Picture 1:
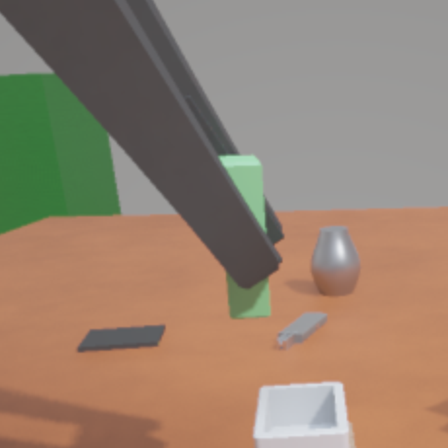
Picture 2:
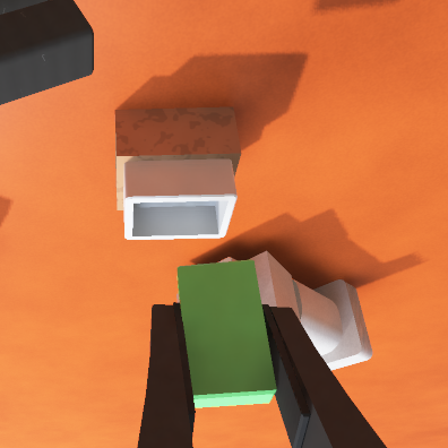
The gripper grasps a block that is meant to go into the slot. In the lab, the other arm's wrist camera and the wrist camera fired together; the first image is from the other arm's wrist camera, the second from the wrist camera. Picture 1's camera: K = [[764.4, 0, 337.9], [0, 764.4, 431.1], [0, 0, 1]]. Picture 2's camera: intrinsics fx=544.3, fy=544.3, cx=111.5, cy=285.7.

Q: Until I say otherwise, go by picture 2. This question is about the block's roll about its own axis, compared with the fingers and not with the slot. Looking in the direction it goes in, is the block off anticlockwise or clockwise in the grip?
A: anticlockwise
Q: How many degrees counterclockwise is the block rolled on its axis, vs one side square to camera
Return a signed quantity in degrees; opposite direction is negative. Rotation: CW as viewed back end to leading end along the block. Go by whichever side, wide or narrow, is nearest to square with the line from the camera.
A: -6.0
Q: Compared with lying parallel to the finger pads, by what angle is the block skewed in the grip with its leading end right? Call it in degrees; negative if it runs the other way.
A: -3.6
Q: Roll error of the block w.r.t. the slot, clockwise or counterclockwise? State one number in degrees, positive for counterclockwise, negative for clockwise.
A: 6.4
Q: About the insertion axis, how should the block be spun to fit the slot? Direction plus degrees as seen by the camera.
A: CW 6.4°
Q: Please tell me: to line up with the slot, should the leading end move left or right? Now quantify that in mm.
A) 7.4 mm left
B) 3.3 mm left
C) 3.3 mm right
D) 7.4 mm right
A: A
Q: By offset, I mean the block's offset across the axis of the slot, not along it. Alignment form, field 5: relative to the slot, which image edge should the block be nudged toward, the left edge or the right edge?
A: Left edge
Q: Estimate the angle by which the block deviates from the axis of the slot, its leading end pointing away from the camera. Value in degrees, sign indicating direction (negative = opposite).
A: -1.5
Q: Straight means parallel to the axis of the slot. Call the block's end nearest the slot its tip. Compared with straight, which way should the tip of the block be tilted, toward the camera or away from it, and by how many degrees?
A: Away from the camera, 1.5°
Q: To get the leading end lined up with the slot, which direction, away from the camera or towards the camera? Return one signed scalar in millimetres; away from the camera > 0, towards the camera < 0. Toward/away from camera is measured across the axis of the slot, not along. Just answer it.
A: 8.8
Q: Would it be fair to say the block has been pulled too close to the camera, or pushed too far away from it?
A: pulled
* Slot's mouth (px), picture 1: [300, 407]
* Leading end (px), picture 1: [248, 308]
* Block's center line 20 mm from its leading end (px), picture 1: [241, 214]
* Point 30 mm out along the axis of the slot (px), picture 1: [290, 273]
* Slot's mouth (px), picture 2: [178, 219]
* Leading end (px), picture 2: [214, 270]
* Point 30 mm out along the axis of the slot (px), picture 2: [187, 321]
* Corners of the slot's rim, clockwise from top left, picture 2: [133, 202], [228, 200], [218, 234], [132, 236]
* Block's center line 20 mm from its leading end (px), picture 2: [225, 351]
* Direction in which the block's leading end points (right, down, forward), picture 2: [-0.04, -0.89, 0.45]
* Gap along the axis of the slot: 21.5 mm
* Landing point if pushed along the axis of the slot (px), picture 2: [204, 195]
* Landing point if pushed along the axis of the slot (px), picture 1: [257, 400]
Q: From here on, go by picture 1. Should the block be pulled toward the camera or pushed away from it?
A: pulled
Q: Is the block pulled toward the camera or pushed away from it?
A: pushed
